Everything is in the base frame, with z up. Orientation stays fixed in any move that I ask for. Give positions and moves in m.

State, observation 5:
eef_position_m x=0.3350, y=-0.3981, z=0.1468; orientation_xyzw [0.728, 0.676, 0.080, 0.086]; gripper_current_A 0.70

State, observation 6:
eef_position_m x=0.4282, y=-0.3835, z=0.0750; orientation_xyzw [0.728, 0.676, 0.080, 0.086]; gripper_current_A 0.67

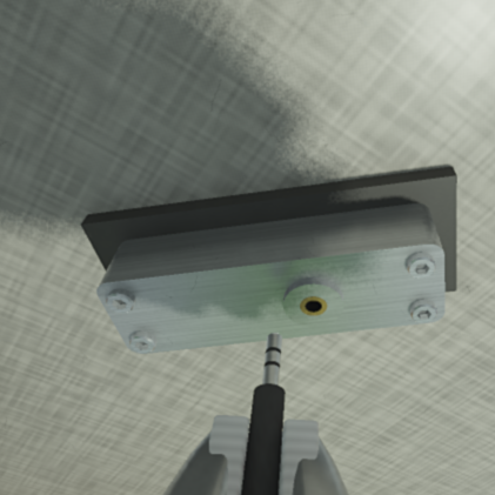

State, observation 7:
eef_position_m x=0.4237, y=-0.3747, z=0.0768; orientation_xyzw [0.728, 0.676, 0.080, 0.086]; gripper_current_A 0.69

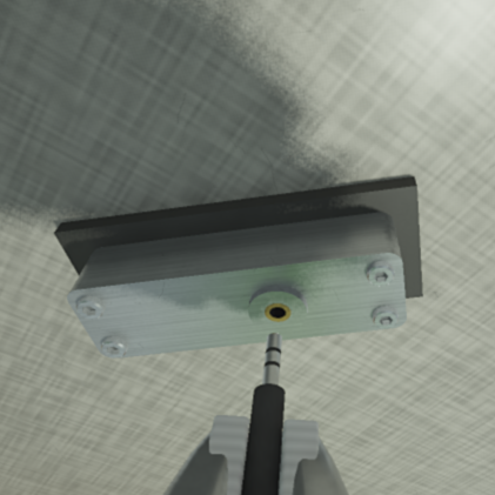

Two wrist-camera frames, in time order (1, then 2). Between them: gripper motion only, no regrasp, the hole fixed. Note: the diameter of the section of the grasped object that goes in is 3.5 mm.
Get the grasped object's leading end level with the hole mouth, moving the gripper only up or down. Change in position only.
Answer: x=0.0000, y=0.0000, z=-0.0097
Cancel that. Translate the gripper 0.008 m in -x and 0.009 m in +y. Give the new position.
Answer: x=0.4157, y=-0.3657, z=0.0768
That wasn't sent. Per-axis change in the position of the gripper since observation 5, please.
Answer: x=0.0887, y=0.0234, z=-0.0700
